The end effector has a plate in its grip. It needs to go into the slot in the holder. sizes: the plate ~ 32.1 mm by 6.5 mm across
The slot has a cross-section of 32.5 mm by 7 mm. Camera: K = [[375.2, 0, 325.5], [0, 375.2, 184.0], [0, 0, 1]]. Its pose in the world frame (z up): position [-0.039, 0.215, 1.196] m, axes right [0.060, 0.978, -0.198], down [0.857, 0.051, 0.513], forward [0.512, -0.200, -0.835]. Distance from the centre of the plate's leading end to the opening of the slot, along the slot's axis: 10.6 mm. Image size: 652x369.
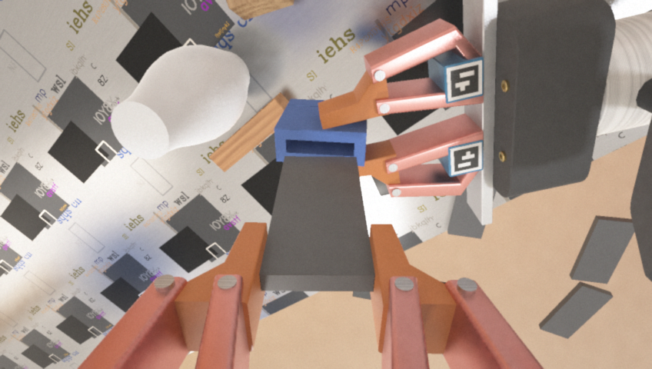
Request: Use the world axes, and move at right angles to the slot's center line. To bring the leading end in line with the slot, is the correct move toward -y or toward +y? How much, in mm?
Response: 1.4 mm -y
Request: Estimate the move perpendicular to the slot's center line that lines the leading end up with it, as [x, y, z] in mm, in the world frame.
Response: [-2.2, -1.4, 0.2]
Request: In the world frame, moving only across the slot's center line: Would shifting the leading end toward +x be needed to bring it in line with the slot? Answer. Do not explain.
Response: No
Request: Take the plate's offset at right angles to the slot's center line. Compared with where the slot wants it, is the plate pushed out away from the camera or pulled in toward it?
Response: Pushed out
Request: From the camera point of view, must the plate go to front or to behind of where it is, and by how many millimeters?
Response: To front, 1.7 mm
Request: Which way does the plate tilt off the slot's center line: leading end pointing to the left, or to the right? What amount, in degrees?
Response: 6° left
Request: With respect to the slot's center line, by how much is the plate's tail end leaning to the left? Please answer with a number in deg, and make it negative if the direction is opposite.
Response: -6
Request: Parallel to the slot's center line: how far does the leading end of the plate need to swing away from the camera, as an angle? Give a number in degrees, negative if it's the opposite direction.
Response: -3
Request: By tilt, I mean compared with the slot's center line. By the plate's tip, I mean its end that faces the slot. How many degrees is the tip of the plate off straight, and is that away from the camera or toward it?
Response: 3°, away from the camera
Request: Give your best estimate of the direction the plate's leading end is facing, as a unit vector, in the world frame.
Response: [0.01, -0.20, -0.98]
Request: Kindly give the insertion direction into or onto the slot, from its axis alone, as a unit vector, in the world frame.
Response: [-0.01, -0.09, -1.00]
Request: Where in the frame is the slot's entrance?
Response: [319, 147]
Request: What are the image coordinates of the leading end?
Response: [320, 162]
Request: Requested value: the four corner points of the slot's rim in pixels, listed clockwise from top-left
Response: [285, 139], [354, 143], [353, 156], [286, 152]
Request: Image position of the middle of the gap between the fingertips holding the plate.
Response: [318, 246]
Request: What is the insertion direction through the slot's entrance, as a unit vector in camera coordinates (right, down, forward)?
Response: [0.11, -0.52, 0.84]
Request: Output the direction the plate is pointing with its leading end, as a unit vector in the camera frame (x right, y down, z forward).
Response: [0.00, -0.50, 0.86]
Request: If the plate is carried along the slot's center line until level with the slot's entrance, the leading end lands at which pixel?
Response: [323, 152]
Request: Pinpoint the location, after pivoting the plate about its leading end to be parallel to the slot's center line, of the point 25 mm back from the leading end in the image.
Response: [313, 192]
